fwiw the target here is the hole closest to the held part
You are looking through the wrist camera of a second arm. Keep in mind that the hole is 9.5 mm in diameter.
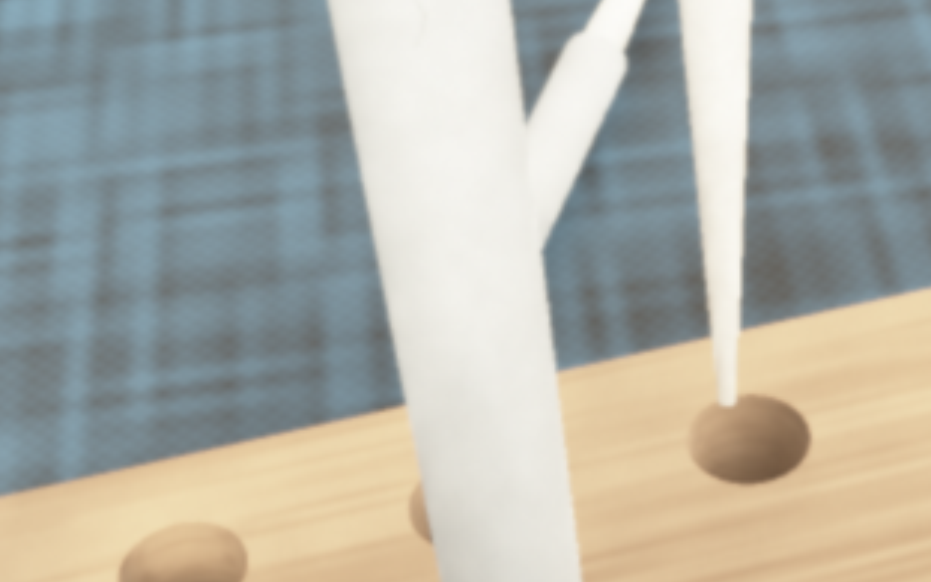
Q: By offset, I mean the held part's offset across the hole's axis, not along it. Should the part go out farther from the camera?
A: Yes
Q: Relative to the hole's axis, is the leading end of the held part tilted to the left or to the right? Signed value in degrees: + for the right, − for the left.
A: -1
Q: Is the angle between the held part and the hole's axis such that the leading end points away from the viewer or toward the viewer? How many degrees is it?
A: Toward, 2°
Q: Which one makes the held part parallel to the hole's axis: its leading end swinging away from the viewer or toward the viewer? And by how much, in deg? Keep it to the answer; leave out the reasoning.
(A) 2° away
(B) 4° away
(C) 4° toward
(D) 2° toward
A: A
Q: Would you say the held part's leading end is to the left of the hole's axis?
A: Yes
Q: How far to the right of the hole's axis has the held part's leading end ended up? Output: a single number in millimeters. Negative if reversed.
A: -1.5
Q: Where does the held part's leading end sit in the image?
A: (726, 400)
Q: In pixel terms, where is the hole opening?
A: (748, 438)
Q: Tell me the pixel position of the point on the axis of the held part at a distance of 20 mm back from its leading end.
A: (720, 183)
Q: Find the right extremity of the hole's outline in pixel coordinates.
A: (811, 435)
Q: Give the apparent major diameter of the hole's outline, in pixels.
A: 124 px
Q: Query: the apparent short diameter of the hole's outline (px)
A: 90 px
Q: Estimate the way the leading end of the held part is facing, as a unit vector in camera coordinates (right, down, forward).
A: [0.03, 0.73, 0.69]
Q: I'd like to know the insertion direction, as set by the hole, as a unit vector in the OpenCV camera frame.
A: [0.04, 0.70, 0.71]
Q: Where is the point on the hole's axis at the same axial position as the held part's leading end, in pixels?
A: (746, 378)
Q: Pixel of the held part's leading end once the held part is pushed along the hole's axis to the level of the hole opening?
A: (729, 460)
